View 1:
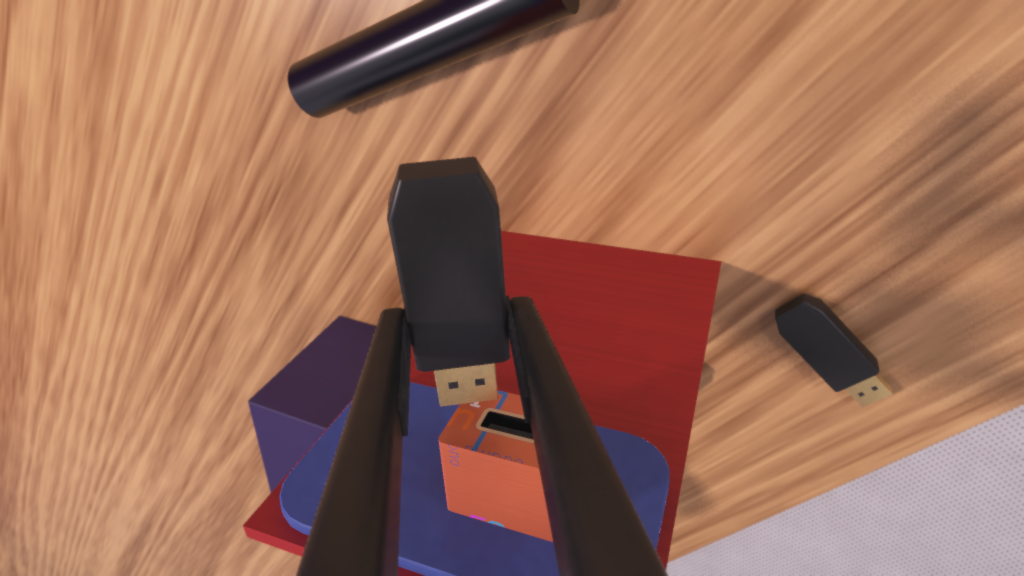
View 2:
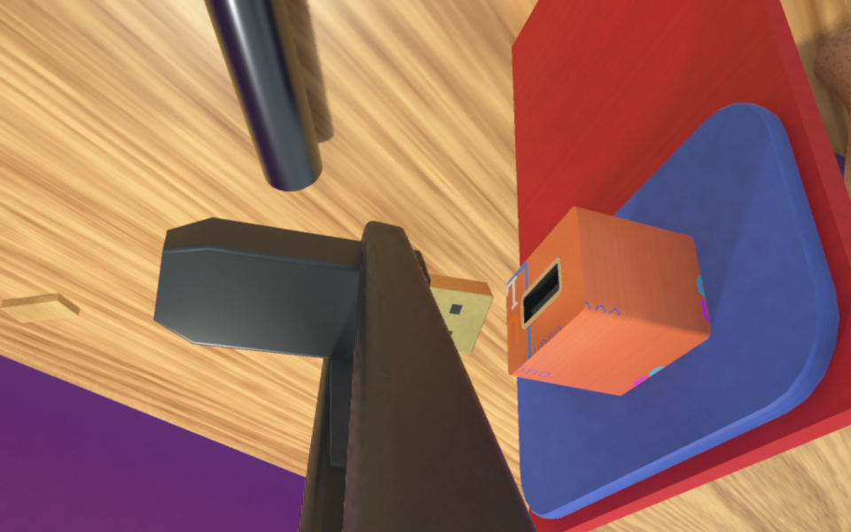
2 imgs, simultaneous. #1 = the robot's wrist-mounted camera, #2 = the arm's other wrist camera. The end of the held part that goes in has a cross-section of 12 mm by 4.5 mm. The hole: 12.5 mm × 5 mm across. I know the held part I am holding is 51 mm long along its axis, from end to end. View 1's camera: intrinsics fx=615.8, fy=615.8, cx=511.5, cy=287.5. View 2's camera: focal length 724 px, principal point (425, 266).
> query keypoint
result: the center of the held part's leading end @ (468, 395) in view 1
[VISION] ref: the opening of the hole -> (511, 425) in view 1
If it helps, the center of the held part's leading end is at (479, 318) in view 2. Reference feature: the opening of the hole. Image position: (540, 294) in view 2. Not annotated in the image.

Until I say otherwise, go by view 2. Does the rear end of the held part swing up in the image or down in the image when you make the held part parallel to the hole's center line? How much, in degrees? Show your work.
Tip at (479, 318)
50 mm back along its center line: (167, 276)
If it were straight, that would be at (171, 255)
The difference has a component of 20.6 px down in the image
At about 6.74 px/mm, that's 20.6 / 6.74 = 3.1 mm
Its rear end leans asin(3.1 / 50) = 4° that way, so its tip points up in the image
=> up, 4°

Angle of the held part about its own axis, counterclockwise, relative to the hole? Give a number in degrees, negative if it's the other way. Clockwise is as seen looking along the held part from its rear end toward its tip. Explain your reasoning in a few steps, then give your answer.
Across its tip, its midline runs from (468, 346) to (491, 289)
Matched to the hole, that would run from (466, 333) to (494, 302)
So it's rolled about 27° counterclockwise
=> 27

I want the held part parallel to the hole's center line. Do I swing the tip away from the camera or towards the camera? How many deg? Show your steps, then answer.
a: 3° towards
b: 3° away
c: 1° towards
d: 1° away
Tip at (479, 318)
50 mm back along its center line: (167, 276)
If it were straight, that would be at (171, 255)
The difference has a component of 1.4 px towards the camera
At about 0.59 px/mm, that's 1.4 / 0.59 = 2.4 mm
Its rear end leans asin(2.4 / 50) = 3° that way, so its tip points away from the camera
=> a

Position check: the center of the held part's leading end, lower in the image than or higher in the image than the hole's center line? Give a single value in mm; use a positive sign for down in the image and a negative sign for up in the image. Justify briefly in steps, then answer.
Tip at (479, 318), hole at (540, 294)
Gap along the axis ≈ 7.0 mm
Pushed straight in, it lands at (517, 326)
Its miss has a component of 35.8 px down in the image
Scale that way ≈ 6.02 px/mm
Offset = 35.8 / 6.02 = 5.9 mm
=> 5.9

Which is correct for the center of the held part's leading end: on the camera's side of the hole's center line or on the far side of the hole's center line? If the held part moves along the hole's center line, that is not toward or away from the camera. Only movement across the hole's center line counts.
far side
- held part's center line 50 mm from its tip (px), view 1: (438, 173)
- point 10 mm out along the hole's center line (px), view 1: (510, 388)
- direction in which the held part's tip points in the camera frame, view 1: [0.05, 0.81, 0.58]
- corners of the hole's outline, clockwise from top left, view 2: (557, 261), (559, 289), (524, 325), (523, 298)
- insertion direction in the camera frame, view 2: [0.94, 0.21, 0.26]
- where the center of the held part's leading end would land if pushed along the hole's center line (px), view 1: (471, 421)

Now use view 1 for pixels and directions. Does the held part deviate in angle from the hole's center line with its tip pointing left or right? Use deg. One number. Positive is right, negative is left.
2

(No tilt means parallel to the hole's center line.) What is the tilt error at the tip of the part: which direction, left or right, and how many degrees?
Right, 2°
